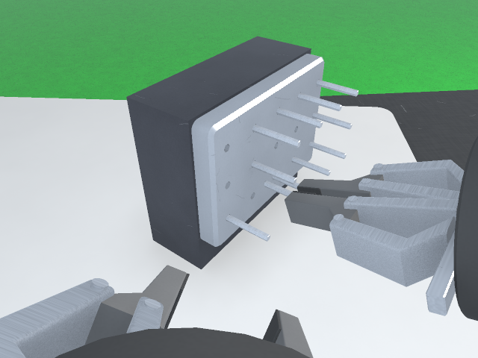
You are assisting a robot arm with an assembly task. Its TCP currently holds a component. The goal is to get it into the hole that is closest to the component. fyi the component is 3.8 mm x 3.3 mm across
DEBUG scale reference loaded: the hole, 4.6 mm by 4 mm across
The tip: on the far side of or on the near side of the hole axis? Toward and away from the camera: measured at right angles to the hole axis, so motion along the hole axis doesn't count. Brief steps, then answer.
Tip at (265, 183), hole at (252, 195)
Gap along the axis ≈ 5.0 mm
Pushed straight in, it lands at (257, 180)
Its miss has a component of 1.8 px to the near side
Scale that way ≈ 0.74 px/mm
Offset = 1.8 / 0.74 = 2.4 mm
So: near side
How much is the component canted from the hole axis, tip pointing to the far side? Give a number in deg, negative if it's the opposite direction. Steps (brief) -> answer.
If it were straight, the component would be seen about 66° from end-on
It's seen about 66° from end-on
Its tail end leans 66 - 66 = 0°
So: 0
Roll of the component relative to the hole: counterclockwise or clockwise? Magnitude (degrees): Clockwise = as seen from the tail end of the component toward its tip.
Unclear from this view: probably between 60° clockwise and 10° counterclockwise. I'd look again from closer, or from another side.
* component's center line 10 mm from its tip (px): (279, 189)
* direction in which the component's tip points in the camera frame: [-0.81, -0.36, 0.47]
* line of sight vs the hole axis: 65°
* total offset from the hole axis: 9.8 mm
